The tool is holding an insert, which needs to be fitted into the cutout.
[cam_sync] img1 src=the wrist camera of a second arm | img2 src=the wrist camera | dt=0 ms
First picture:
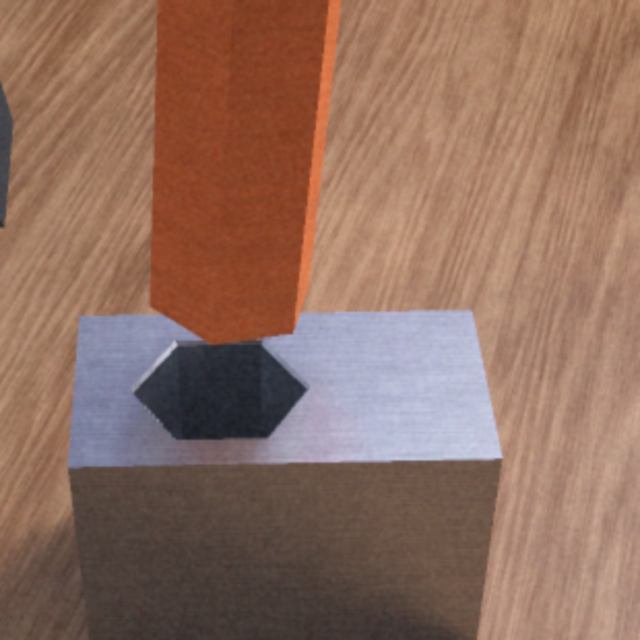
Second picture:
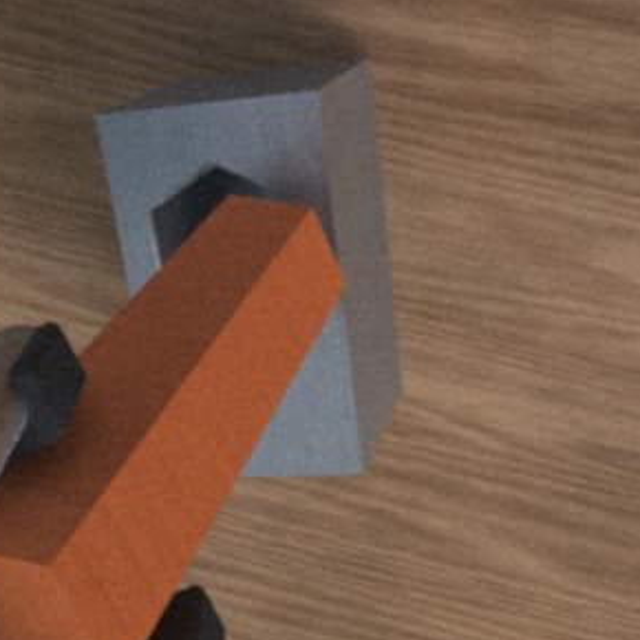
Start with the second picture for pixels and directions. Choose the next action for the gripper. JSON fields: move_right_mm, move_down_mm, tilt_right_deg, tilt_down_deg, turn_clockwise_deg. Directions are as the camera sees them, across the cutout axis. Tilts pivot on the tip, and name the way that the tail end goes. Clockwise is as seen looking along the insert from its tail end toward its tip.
{"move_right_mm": -10.9, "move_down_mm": -0.5, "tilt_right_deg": -1, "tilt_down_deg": -4, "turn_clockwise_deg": 16}
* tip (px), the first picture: (230, 296)
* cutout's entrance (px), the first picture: (220, 388)
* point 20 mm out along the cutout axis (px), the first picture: (217, 286)
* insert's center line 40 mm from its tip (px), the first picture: (246, 69)
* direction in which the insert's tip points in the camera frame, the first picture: [-0.11, 0.68, 0.72]
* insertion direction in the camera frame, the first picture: [-0.03, 0.68, 0.73]
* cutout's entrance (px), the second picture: (222, 246)
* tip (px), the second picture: (265, 270)
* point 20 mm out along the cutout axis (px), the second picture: (185, 278)
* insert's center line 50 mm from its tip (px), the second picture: (169, 403)
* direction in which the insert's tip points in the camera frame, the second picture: [0.24, -0.52, 0.82]
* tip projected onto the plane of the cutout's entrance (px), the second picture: (282, 253)
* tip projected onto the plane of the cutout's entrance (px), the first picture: (231, 348)

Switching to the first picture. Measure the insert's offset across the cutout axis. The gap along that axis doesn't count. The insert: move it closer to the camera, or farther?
Closer

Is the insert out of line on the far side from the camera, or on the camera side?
On the far side from the camera, 10.7 mm.
